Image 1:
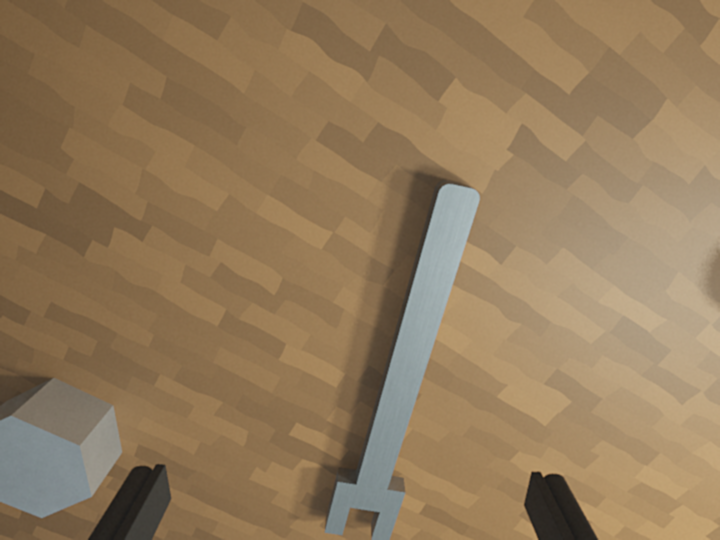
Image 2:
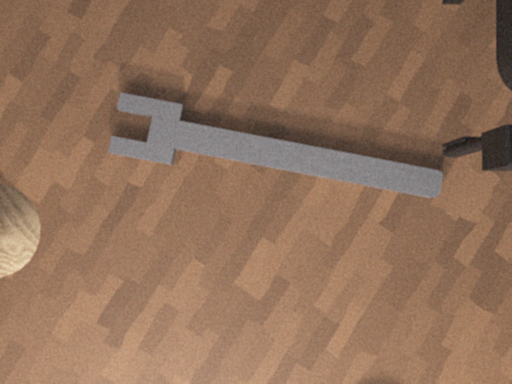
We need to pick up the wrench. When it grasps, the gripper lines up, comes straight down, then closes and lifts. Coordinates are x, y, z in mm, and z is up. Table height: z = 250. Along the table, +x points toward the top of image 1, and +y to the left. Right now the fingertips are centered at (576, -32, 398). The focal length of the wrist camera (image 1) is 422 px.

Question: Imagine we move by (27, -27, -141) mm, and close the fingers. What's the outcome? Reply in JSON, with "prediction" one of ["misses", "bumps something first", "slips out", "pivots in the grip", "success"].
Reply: {"prediction": "pivots in the grip"}
